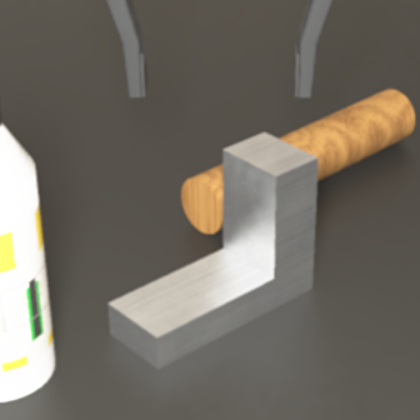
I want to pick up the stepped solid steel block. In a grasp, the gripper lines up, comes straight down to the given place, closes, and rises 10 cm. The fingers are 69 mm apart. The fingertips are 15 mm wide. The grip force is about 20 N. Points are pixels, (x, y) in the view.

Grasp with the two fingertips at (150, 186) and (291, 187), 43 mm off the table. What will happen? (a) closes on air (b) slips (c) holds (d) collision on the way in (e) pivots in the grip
b
